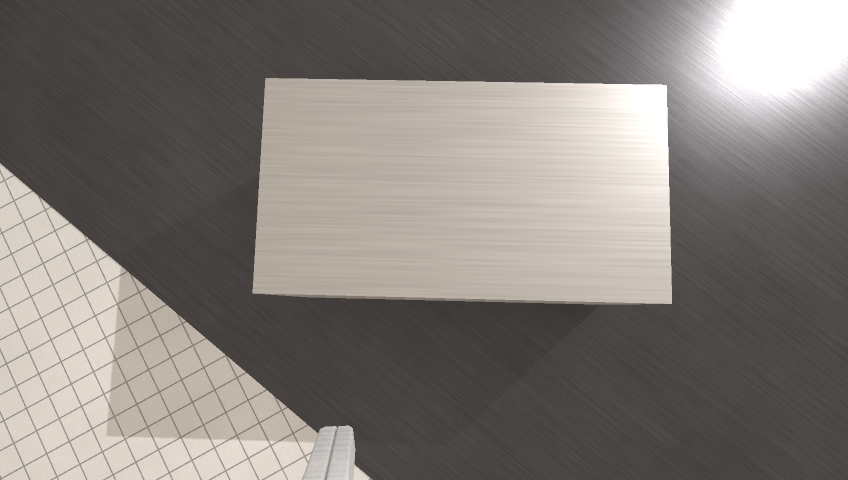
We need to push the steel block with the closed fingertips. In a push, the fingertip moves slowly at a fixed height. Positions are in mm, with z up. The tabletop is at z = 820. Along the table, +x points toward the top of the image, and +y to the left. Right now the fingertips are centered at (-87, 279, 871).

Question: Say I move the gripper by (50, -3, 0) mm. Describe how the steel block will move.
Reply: It slides, and turns clockwise by about 15° (seen from above).

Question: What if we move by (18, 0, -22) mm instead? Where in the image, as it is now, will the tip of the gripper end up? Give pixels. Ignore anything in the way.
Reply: (352, 351)
